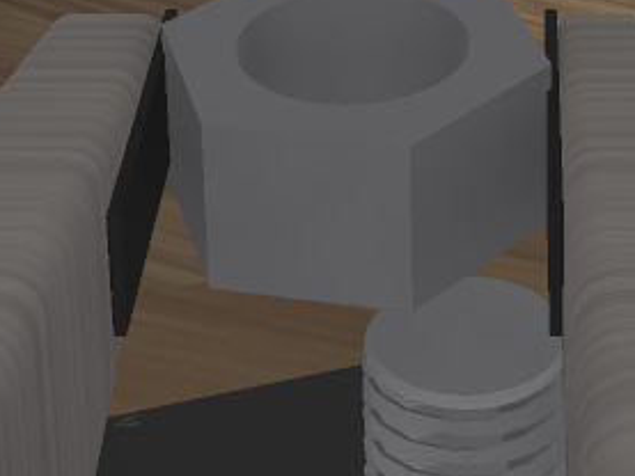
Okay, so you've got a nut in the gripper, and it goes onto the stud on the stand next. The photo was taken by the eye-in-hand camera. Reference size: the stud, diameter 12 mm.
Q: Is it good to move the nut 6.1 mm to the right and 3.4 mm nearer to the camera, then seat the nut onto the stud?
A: Yes. It's already straight, so go ahead.
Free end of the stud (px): (467, 333)
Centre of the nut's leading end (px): (357, 203)
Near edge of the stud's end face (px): (470, 399)
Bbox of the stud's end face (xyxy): [365, 273, 569, 399]
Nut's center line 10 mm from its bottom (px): (353, 46)
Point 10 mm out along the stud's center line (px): (466, 179)
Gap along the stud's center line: 6.4 mm
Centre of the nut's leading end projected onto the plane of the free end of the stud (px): (359, 300)
